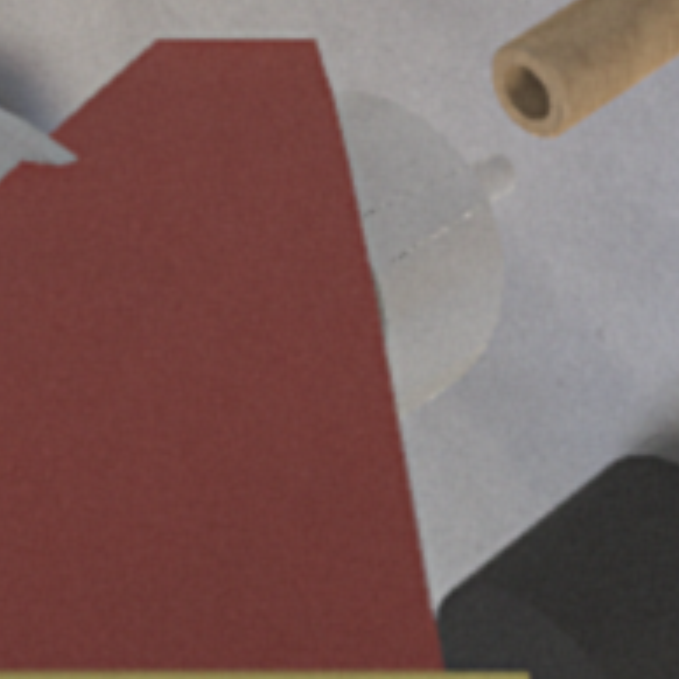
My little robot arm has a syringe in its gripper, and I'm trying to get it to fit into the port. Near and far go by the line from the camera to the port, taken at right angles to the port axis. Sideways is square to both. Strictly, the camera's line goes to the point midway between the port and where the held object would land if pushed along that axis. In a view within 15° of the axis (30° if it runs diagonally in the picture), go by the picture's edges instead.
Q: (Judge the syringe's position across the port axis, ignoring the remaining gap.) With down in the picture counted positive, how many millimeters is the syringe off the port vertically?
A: 4 mm

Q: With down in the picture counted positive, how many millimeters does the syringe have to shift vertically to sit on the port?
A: -4 mm

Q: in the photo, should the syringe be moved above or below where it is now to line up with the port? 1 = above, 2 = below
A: 1

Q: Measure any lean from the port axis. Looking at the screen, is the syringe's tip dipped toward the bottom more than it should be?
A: Yes

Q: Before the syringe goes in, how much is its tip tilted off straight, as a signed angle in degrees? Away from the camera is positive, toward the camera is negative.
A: +21.2°

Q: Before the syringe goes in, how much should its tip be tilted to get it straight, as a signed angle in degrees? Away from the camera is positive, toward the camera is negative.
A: -21.2°

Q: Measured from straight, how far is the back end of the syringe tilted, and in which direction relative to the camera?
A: 21.2°, toward the camera
